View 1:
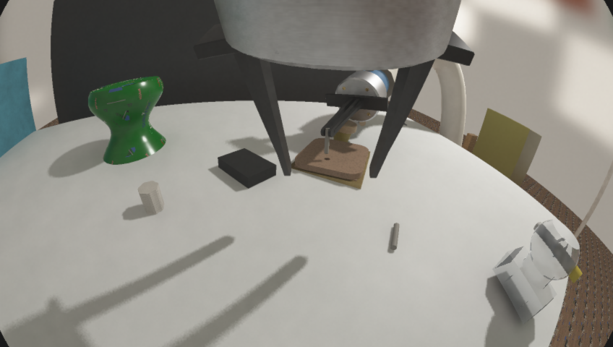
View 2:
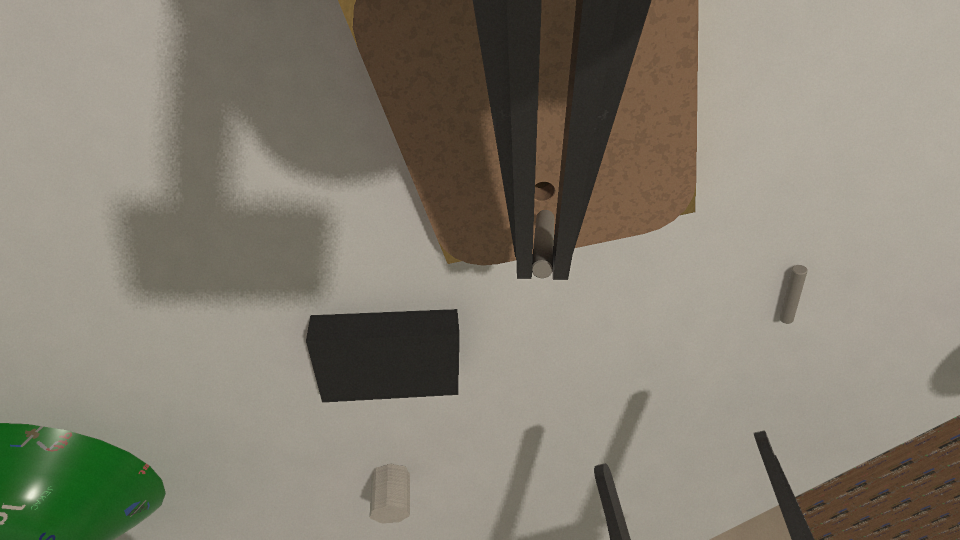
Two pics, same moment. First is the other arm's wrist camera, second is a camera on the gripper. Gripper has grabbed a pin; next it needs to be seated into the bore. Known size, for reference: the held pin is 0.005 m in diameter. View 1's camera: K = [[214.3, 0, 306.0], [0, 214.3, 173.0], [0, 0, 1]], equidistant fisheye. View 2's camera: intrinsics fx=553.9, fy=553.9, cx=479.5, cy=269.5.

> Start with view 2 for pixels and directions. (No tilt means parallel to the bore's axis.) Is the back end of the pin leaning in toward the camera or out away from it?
toward
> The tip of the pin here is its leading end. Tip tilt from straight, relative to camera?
13.8° away from the camera.
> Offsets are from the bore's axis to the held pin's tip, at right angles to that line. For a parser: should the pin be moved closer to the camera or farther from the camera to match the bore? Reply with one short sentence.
It should be moved closer to the camera.
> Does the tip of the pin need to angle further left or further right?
Further left
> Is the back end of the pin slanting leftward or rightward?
It slants leftward.
